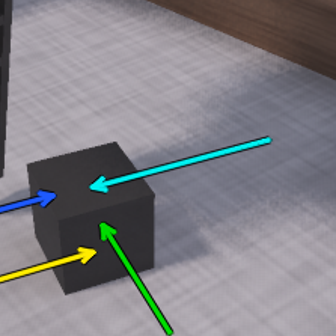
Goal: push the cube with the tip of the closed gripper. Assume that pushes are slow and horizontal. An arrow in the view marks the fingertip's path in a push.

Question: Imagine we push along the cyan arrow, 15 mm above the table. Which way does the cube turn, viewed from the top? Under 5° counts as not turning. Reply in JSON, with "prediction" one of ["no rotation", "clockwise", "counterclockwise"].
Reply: {"prediction": "counterclockwise"}
